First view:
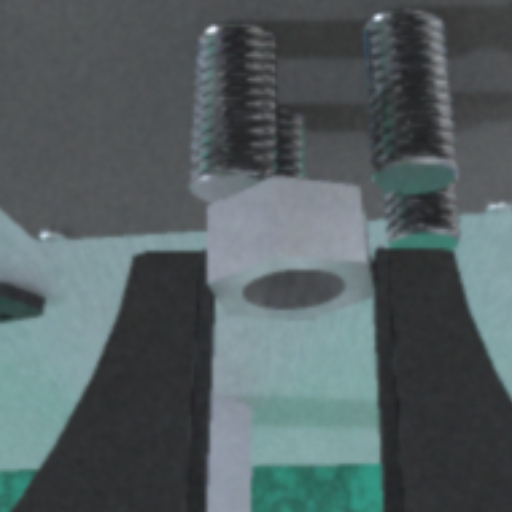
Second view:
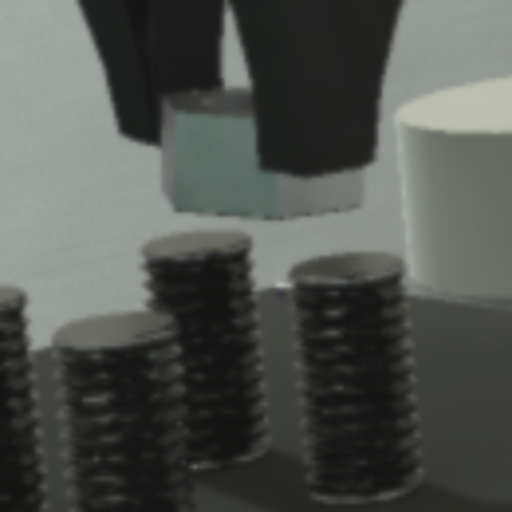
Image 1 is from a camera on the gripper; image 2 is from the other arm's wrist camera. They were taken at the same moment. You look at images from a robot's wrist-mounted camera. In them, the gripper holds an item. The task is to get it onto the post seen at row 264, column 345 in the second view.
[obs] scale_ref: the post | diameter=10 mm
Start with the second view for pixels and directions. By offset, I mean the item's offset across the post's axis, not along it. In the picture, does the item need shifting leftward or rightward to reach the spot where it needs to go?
It needs shifting rightward.

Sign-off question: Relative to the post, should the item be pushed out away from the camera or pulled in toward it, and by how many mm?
In toward the camera, 12.4 mm

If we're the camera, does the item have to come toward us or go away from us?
toward us

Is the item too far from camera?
Yes

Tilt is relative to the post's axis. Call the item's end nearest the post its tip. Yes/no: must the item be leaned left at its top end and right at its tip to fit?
yes
